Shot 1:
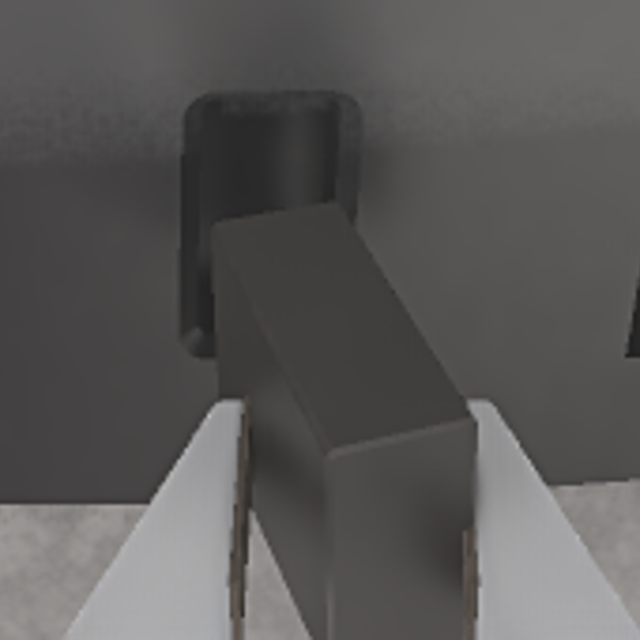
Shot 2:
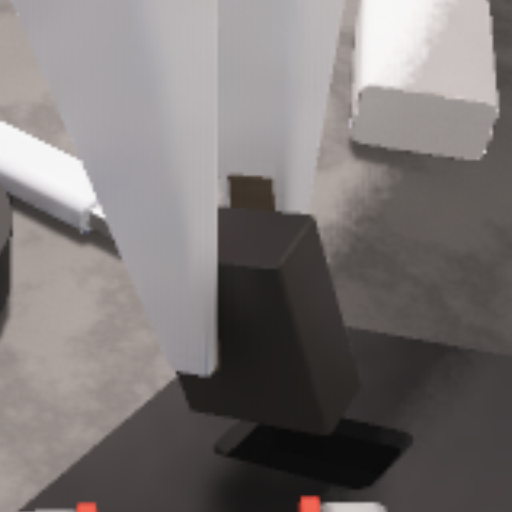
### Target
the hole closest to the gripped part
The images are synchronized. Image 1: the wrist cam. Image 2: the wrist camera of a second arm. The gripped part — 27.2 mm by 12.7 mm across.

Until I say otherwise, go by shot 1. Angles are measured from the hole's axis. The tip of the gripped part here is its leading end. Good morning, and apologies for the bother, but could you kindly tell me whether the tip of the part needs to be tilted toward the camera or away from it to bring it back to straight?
Away

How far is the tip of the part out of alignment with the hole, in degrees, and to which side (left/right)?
11 degrees, left

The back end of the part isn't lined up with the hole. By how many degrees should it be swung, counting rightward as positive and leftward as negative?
-11°

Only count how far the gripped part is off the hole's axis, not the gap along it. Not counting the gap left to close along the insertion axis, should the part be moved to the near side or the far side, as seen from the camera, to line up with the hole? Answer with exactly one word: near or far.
near

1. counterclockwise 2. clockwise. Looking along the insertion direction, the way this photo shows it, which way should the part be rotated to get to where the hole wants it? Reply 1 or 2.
2

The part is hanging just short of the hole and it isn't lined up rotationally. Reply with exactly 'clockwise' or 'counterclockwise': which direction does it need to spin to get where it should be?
clockwise

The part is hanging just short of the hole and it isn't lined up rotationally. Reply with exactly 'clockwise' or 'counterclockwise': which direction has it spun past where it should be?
counterclockwise
